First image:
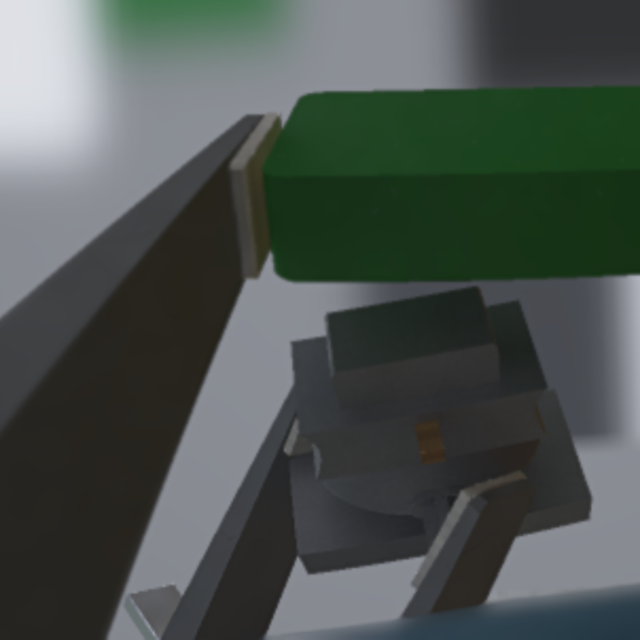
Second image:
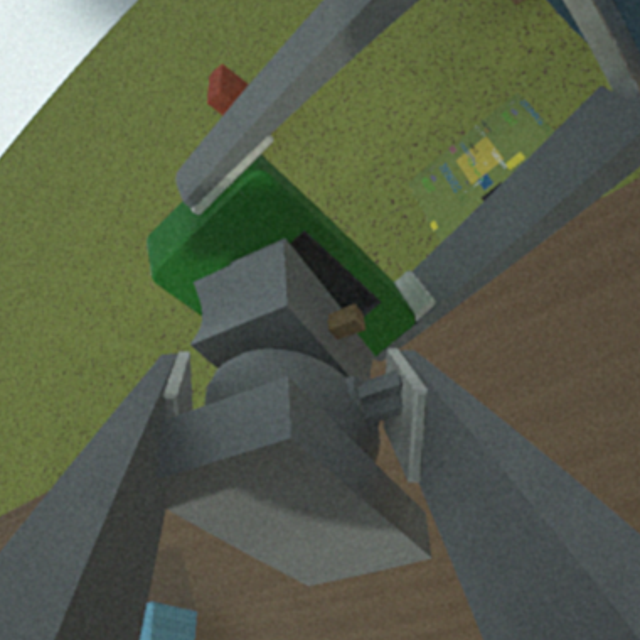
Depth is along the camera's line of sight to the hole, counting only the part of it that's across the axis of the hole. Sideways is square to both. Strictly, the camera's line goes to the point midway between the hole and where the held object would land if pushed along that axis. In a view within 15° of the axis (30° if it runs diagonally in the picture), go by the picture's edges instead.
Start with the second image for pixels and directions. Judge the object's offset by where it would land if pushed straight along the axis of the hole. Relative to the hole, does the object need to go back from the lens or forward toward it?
Back from the lens, 16 mm.
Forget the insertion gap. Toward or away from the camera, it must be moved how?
Away from the camera
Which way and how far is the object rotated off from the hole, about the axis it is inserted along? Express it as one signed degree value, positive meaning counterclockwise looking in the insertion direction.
-10°
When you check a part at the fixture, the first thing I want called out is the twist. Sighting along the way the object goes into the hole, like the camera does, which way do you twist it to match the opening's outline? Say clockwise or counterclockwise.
counterclockwise
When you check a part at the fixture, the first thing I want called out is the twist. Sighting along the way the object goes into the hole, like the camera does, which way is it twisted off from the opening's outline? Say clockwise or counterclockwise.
clockwise
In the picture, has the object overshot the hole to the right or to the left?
It has overshot to the left.
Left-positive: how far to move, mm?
-5 mm
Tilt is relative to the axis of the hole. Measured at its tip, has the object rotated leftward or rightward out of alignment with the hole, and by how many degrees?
Rightward, 15°
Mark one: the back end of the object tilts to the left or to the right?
left
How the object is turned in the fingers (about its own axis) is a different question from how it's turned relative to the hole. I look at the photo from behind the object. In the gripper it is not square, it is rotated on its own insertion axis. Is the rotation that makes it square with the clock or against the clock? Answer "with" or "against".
with
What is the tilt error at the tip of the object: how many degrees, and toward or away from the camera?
9° toward the camera
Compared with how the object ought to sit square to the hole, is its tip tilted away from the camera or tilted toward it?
Toward it
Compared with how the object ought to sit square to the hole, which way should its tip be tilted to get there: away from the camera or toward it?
Away from the camera
